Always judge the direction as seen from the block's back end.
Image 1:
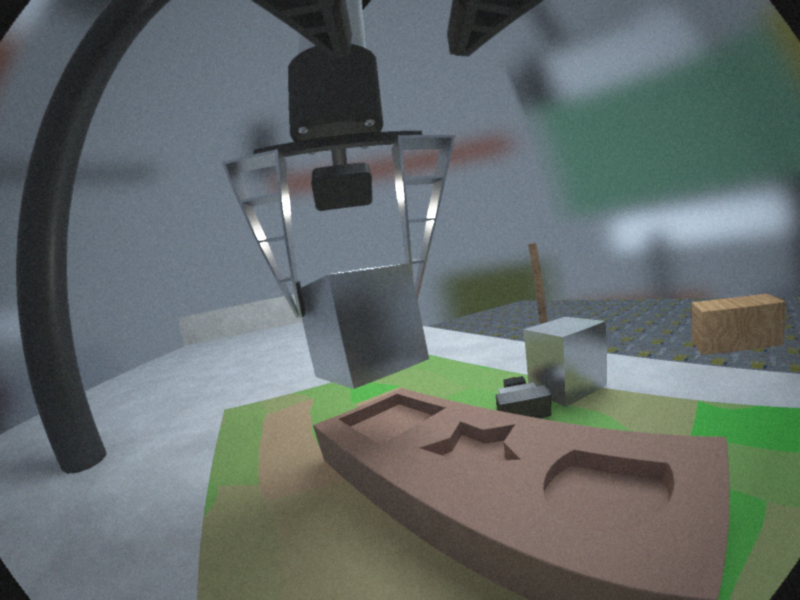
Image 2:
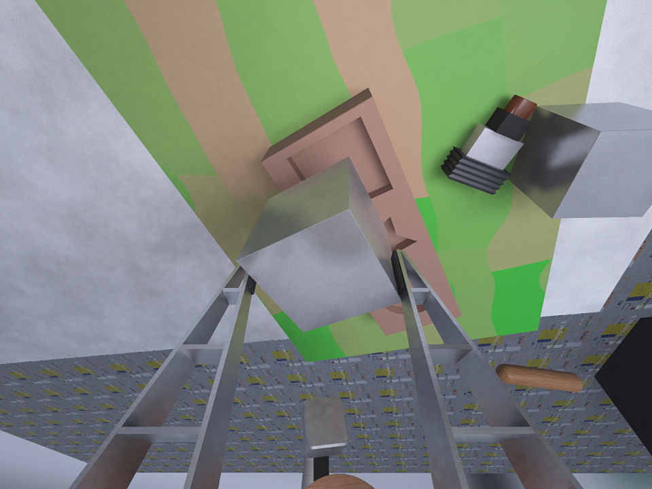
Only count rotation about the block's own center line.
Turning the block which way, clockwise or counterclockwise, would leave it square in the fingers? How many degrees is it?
clockwise, 30°
